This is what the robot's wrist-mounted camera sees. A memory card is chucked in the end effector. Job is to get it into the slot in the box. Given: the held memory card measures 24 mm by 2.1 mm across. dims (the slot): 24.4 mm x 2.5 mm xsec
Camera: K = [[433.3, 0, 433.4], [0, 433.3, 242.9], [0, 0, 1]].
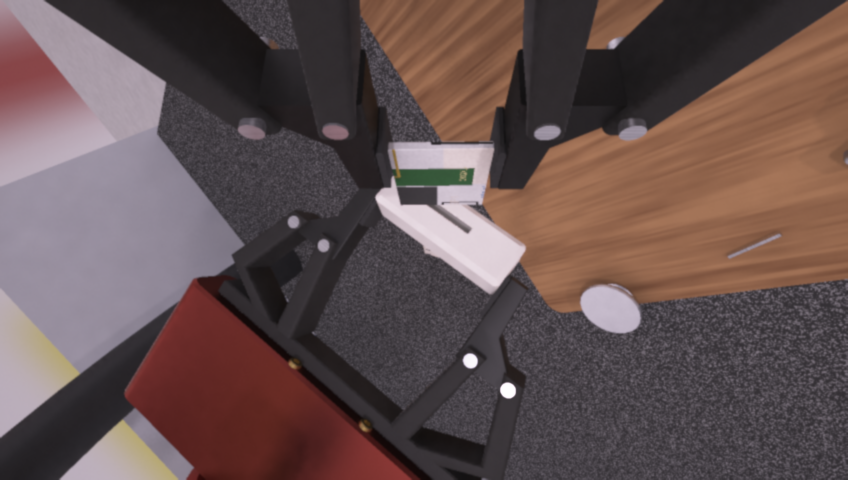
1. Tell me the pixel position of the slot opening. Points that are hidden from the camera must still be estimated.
(440, 209)
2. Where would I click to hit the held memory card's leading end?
(441, 201)
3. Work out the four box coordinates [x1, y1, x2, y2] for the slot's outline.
[410, 187, 472, 233]
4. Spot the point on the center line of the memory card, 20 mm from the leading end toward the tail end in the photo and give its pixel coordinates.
(440, 170)
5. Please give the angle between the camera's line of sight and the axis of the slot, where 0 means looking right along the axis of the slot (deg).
22
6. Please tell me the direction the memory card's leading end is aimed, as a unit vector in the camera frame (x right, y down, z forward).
[0.02, 0.31, 0.95]
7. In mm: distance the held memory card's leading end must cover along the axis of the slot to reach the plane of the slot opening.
16.6 mm
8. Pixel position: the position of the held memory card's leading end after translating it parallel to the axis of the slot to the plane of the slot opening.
(442, 221)
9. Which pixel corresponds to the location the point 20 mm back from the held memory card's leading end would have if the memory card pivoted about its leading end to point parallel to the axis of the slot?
(439, 171)
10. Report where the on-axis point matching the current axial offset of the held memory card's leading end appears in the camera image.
(439, 189)
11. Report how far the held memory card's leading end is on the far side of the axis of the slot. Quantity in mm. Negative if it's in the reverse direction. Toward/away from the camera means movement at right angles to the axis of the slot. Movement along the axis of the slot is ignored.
-4.0
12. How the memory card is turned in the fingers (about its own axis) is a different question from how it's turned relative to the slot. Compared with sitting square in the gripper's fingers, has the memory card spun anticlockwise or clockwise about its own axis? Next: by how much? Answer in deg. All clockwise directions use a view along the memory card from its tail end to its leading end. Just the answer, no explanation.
1 deg anticlockwise
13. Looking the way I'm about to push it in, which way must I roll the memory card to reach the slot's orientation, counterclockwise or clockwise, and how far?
Clockwise, 38°.
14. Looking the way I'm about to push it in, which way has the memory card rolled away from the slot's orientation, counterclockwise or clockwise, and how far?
Counterclockwise, 38°.
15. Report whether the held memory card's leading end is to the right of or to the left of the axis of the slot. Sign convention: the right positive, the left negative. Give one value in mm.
+0.2
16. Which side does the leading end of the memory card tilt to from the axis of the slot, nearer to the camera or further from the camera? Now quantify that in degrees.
1 deg nearer
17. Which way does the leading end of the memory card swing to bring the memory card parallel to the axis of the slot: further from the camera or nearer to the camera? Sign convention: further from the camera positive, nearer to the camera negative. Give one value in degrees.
+1
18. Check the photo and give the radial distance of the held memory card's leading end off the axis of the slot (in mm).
4.0
